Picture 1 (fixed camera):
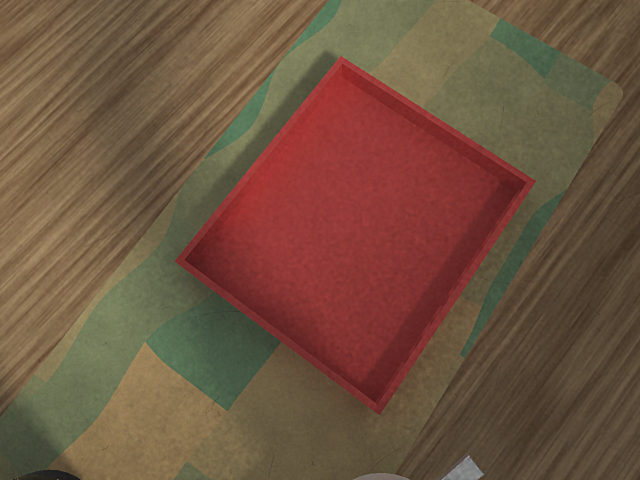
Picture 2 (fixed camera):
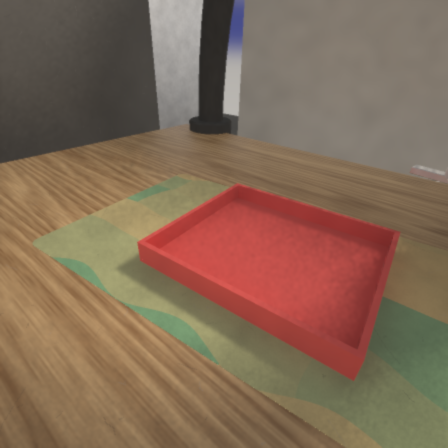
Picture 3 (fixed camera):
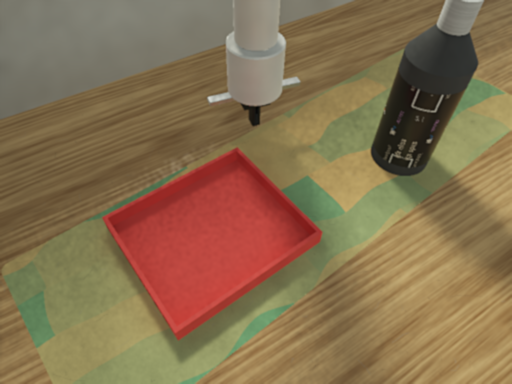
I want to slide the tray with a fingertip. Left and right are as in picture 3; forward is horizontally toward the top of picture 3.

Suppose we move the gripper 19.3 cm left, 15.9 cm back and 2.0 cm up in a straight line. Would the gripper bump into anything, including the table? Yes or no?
No
